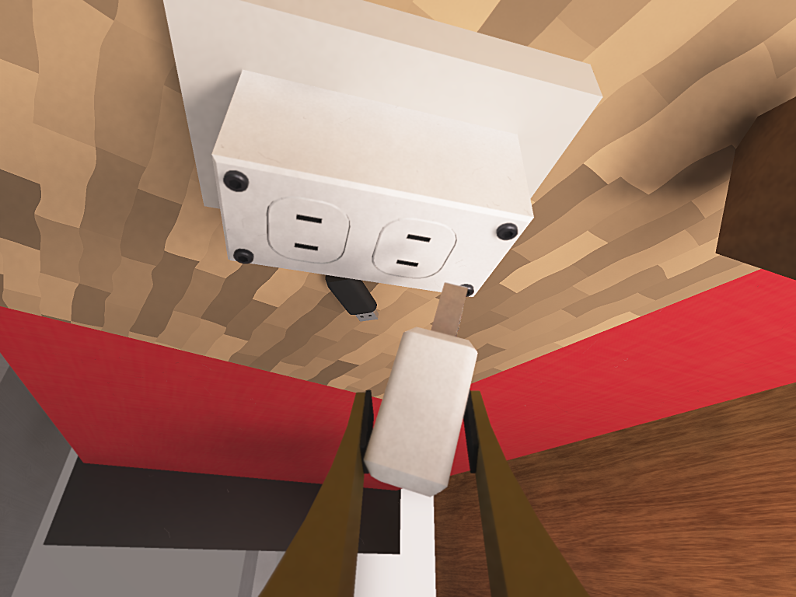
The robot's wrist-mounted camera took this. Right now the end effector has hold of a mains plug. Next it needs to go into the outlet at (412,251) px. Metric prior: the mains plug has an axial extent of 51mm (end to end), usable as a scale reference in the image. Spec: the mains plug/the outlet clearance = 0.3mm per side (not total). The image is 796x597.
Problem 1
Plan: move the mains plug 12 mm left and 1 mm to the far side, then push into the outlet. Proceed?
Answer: No. Swing the mains plug's tail end 16 deg right and 5 deg to the near side, pivoting on its leading end. Twist it 16 deg clockwise, as seen from its tail end. Then make that move, and guide it straight in.
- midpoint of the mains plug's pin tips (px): (454, 295)
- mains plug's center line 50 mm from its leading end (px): (404, 484)
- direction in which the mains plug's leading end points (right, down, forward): [0.29, -0.87, 0.40]
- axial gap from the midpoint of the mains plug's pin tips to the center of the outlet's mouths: 17 mm
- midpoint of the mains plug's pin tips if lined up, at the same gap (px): (412, 299)
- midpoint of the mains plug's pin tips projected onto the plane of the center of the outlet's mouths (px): (451, 247)
